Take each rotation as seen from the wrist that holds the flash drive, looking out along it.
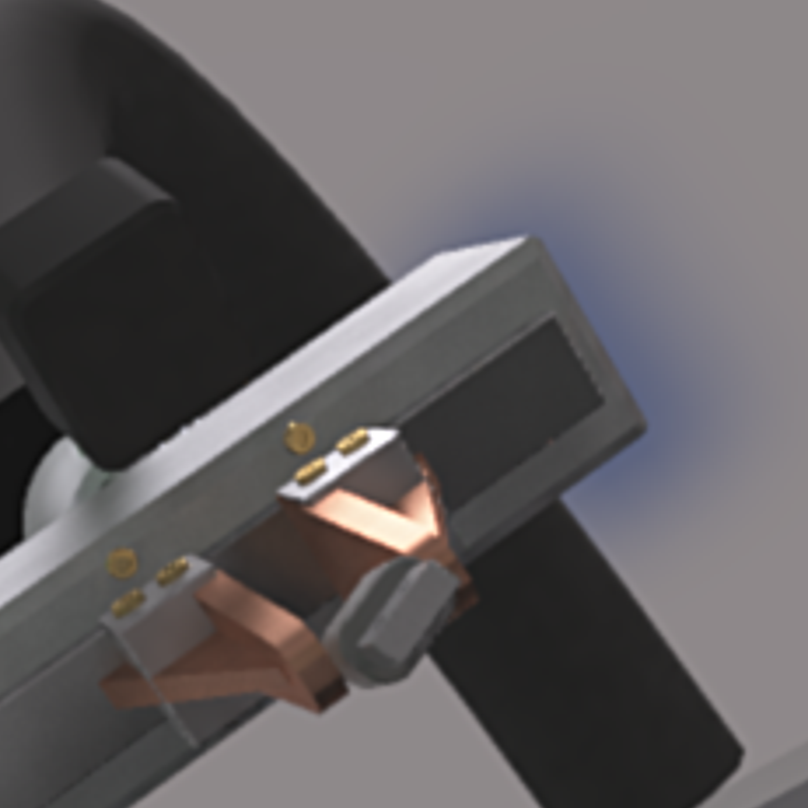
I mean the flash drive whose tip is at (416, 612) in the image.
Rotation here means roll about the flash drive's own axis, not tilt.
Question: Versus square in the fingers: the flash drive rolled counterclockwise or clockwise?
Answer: Clockwise
